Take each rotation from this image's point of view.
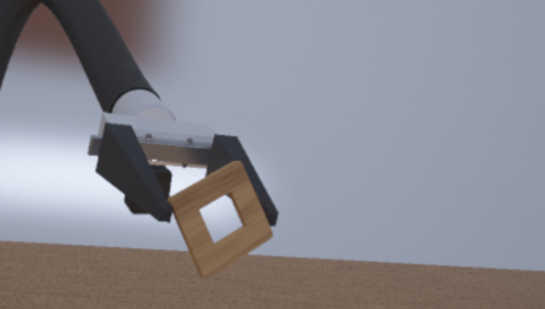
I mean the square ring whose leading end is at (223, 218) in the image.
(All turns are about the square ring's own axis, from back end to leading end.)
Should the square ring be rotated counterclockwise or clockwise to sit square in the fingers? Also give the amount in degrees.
clockwise, 30 degrees

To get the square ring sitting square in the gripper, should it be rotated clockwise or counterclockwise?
clockwise
